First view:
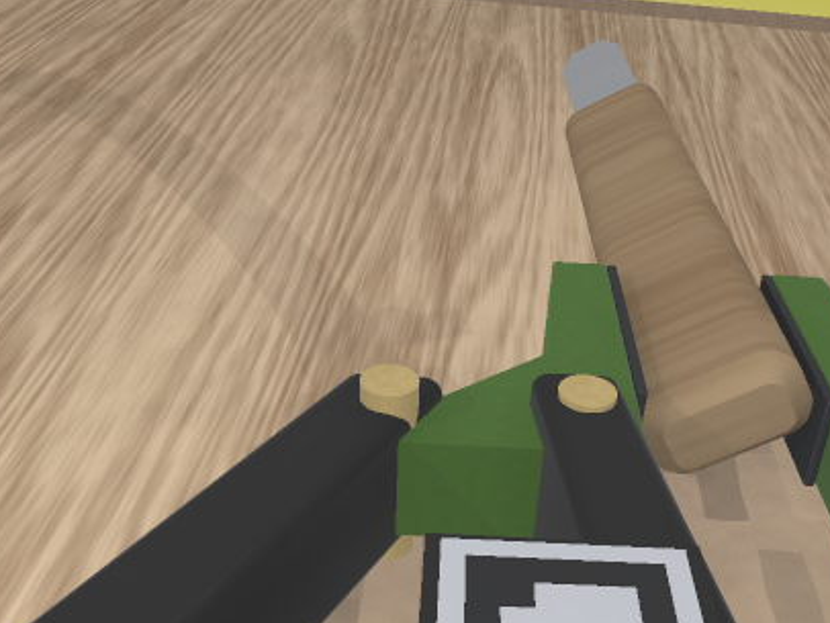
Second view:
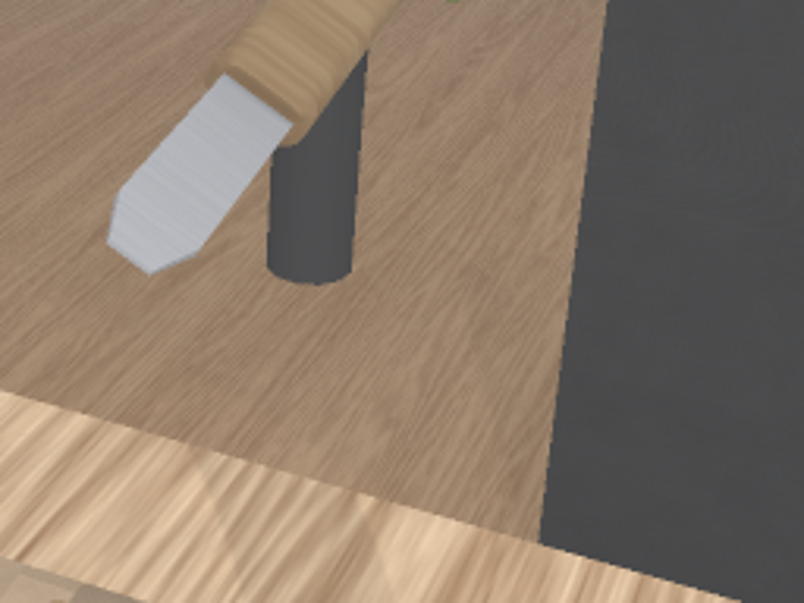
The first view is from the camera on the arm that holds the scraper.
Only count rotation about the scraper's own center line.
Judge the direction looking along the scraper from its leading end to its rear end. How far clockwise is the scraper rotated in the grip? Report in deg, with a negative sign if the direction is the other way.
31

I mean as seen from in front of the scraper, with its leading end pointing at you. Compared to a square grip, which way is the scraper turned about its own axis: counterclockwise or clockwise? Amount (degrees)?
Clockwise, 31 deg

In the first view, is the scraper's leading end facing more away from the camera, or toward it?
Away
